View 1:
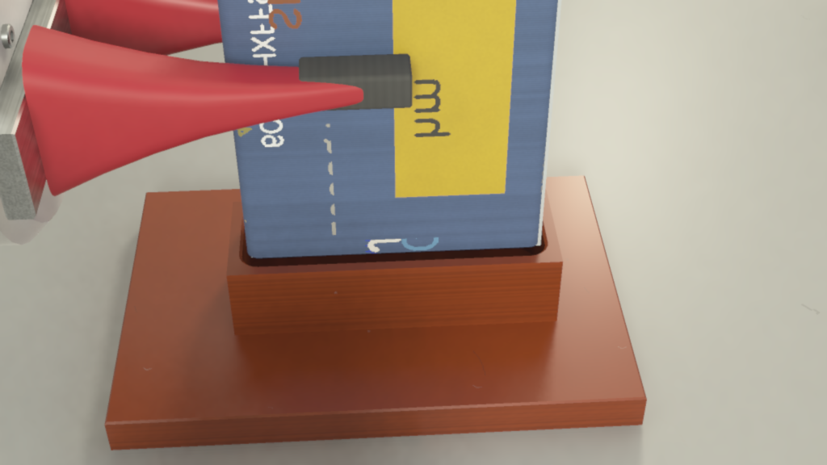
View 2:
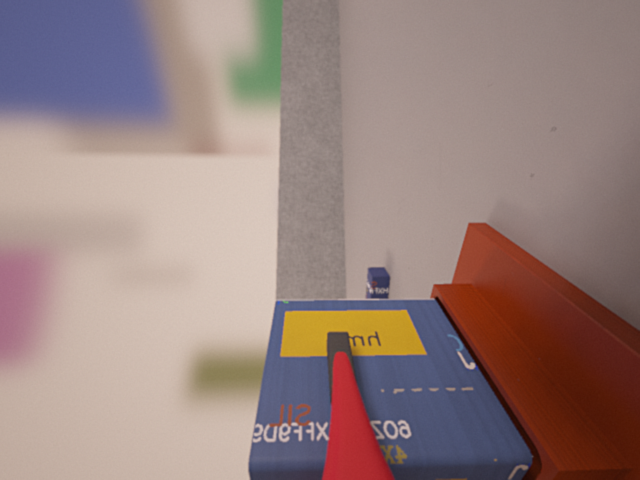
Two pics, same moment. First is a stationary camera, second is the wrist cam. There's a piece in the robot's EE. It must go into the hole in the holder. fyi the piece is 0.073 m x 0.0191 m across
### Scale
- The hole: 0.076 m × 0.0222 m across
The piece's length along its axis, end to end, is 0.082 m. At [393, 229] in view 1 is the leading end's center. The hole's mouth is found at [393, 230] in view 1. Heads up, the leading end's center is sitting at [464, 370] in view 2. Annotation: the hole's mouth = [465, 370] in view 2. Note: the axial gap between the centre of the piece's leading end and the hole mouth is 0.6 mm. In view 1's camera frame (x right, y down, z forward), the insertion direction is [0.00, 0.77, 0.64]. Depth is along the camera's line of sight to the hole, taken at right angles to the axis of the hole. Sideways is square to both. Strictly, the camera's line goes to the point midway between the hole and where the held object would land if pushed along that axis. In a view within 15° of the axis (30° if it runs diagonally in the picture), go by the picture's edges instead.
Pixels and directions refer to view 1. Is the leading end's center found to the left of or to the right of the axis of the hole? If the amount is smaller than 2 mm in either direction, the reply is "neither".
neither
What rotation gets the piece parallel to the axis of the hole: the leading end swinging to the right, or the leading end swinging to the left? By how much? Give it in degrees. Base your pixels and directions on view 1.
0°
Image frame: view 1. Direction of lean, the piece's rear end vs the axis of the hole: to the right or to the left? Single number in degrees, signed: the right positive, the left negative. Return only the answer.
0
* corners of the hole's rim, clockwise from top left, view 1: [245, 209], [535, 198], [547, 253], [240, 265]
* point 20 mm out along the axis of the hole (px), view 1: [391, 167]
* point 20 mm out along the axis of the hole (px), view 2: [418, 371]
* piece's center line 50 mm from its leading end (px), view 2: [345, 372]
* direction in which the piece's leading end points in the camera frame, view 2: [1.00, 0.00, 0.04]
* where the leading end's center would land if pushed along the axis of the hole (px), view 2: [465, 370]
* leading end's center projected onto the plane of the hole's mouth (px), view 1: [393, 230]
